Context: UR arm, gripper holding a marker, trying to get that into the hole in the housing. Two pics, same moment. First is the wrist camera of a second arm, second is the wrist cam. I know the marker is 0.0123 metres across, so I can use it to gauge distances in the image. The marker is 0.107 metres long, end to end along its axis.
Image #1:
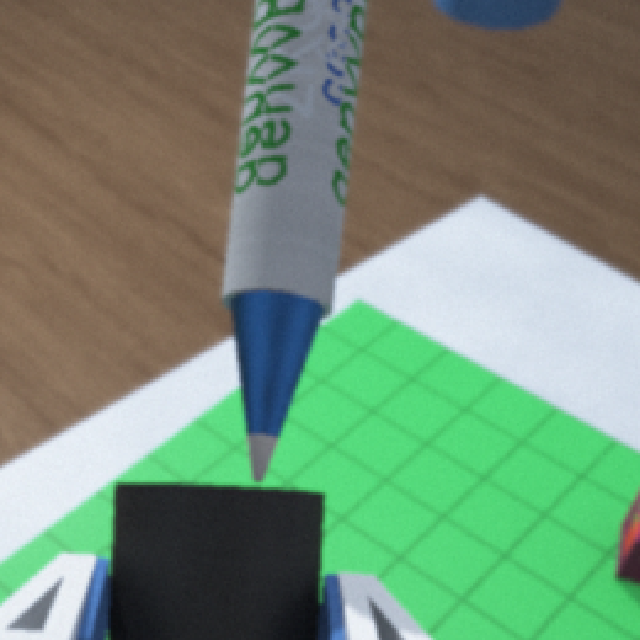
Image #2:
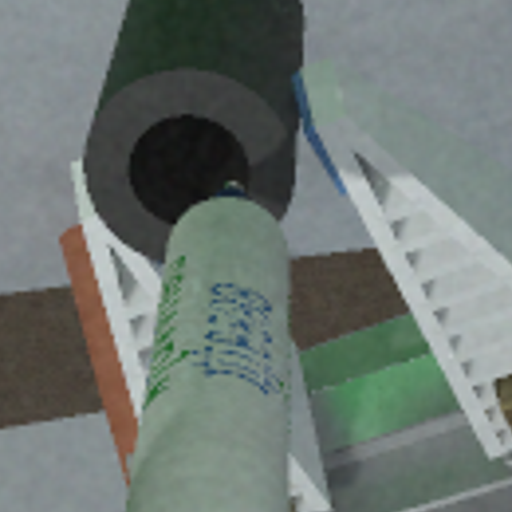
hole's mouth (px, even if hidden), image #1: (219, 488)
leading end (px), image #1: (257, 481)
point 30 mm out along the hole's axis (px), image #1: (232, 218)
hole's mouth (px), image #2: (189, 172)
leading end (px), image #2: (233, 186)
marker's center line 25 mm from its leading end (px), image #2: (225, 278)
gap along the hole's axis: 0.9 mm
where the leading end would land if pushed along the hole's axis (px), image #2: (233, 182)
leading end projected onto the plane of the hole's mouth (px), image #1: (257, 489)
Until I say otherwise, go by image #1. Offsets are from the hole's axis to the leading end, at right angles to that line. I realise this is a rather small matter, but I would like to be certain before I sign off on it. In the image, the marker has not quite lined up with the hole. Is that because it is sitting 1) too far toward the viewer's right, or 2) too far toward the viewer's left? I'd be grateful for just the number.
1
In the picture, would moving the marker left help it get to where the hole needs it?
Yes
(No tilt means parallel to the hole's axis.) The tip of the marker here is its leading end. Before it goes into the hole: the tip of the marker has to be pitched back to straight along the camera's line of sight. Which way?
Away from the lens
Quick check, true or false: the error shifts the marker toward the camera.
True
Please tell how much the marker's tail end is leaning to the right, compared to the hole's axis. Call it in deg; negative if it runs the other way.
4
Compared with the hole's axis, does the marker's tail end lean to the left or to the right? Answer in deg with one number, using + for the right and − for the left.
4
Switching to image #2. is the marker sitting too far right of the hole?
yes
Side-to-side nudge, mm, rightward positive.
-5.1 mm
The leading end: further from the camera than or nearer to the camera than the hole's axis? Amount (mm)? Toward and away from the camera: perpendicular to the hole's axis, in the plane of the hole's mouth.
0.3 mm further
